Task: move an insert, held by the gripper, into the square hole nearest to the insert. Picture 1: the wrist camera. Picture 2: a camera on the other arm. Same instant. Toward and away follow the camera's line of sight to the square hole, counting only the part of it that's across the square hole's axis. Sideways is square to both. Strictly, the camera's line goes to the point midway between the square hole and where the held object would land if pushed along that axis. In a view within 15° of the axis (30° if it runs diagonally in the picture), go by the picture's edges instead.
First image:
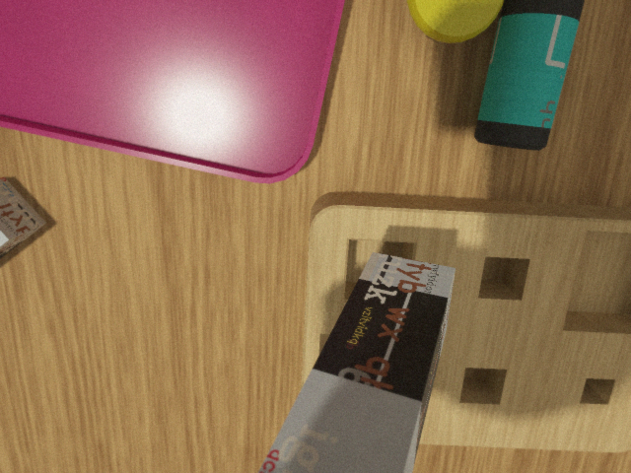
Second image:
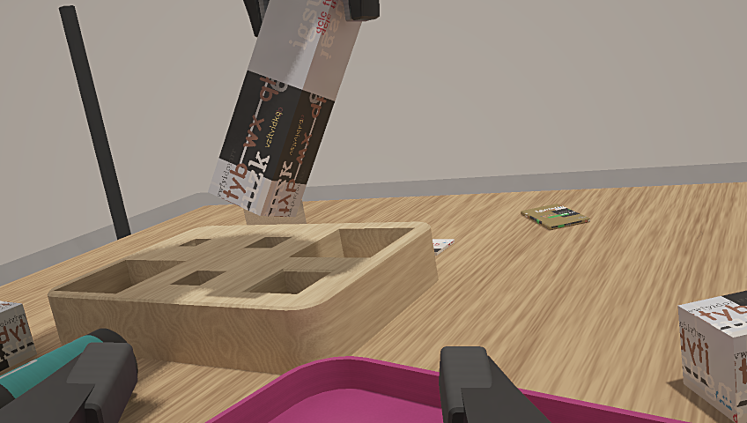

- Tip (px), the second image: (252,204)
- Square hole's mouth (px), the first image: (378,272)
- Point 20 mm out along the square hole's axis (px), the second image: (280,237)
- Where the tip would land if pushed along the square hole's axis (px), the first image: (392,256)
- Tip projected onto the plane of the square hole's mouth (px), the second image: (269,286)
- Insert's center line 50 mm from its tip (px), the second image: (290,91)
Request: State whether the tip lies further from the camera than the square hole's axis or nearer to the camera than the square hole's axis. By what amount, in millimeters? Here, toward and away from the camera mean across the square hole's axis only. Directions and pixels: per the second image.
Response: Nearer, 3 mm
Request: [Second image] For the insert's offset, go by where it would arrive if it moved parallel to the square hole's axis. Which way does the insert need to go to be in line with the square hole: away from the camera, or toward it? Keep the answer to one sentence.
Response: It needs to go away from the camera.
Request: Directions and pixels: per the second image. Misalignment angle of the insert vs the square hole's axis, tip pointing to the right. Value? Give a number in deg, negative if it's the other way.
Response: -29
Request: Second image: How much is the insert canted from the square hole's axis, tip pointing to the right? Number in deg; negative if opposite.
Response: -29
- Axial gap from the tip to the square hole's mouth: 37 mm
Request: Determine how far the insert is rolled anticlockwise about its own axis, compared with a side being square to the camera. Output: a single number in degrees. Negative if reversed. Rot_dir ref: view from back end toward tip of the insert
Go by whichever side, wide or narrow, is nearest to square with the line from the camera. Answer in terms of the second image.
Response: -33
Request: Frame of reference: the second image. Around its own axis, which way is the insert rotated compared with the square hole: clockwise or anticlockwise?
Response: Anticlockwise
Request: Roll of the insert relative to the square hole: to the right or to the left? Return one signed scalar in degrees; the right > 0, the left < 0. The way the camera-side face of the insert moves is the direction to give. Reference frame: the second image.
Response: +3
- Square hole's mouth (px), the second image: (289,280)
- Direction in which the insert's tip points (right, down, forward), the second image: [-0.33, 0.93, 0.13]
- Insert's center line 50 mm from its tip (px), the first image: (367,410)
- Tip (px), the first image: (410,291)
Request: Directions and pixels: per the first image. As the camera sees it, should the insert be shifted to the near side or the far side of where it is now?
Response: the far side
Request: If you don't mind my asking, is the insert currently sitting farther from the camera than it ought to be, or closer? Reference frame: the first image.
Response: closer
